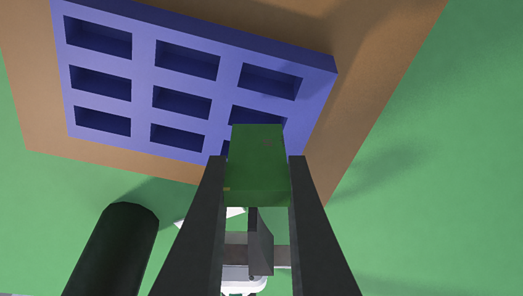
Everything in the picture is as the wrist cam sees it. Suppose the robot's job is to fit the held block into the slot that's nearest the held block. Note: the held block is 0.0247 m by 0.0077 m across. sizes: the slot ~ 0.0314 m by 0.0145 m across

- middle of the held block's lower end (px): (257, 130)
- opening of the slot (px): (257, 121)
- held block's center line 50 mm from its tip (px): (257, 190)
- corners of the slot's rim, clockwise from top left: (232, 104), (288, 117), (280, 137), (227, 124)
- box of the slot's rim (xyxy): [227, 104, 288, 137]
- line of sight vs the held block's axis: 27°
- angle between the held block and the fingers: 14°
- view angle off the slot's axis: 36°
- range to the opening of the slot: 19.1 cm
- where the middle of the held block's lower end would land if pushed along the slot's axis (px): (258, 110)
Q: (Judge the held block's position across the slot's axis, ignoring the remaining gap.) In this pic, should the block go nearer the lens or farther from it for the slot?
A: Farther
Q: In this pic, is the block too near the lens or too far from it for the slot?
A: Too near
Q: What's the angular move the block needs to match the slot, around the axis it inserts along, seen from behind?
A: 15 degrees clockwise
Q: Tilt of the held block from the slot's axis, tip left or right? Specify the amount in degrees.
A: left, 2°
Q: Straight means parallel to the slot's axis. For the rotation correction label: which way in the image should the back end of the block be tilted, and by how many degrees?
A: Left, 2°
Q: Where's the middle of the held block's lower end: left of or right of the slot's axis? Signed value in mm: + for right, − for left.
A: 0.4
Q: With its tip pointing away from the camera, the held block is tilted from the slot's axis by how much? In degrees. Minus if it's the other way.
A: 11
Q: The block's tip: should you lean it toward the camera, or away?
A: toward
